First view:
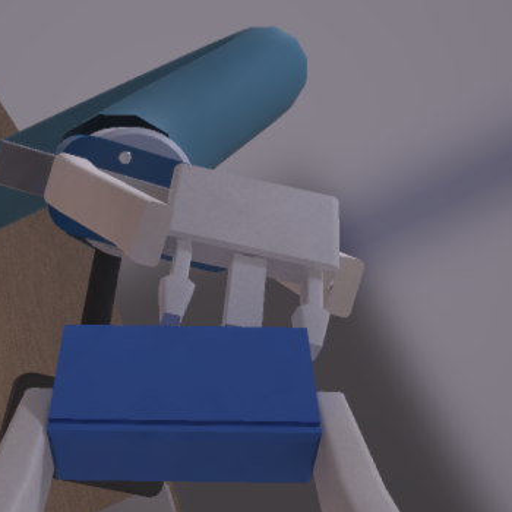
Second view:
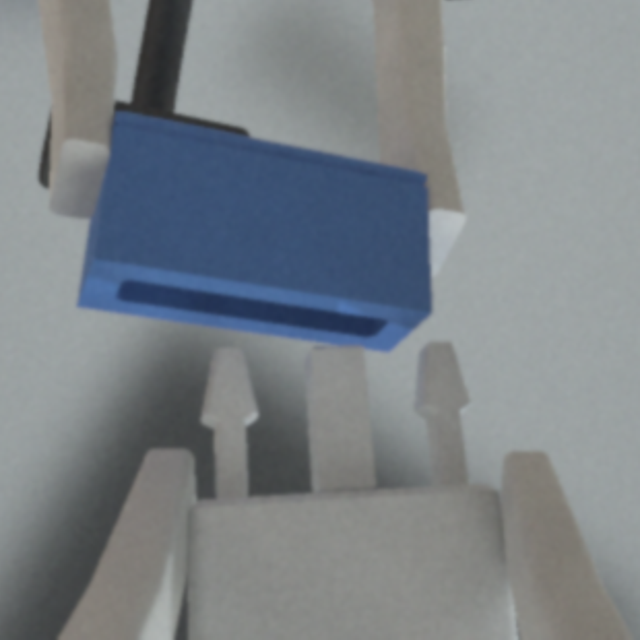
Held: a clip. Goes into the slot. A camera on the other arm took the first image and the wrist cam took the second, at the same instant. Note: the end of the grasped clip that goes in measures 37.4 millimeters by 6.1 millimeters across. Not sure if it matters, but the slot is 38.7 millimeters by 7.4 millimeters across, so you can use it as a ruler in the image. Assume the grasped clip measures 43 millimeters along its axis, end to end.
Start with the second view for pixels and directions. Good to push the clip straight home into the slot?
Not yet. Swing the clip's rear end 5 degrees to the left and 7 degrees toward the viewer, pivoting on its leading end. Twist it 10 degrees clockwise, as seen from its rear end. Move the clip 11.3 mm to the left and 2.4 mm toward the viewer. Then guide it straight in.
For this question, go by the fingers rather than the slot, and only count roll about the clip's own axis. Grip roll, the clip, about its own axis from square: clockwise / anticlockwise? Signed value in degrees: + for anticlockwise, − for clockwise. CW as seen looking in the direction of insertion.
-11
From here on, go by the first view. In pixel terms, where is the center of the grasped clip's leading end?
[240, 336]
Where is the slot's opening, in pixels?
[185, 351]
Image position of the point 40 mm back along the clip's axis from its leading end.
[254, 198]
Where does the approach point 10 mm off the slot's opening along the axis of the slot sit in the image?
[185, 313]
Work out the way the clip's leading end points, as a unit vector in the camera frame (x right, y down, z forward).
[-0.13, 0.71, -0.69]
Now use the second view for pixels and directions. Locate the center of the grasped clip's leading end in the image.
[333, 350]
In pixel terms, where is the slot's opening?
[255, 310]
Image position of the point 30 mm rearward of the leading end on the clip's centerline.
[350, 577]
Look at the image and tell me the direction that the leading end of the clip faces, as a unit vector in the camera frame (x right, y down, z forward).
[-0.08, -0.91, 0.41]
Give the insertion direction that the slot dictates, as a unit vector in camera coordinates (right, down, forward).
[0.01, -0.85, 0.52]
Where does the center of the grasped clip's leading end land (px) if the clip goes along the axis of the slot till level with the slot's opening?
[334, 319]
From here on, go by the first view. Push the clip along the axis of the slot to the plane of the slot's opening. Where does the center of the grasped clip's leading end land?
[241, 355]
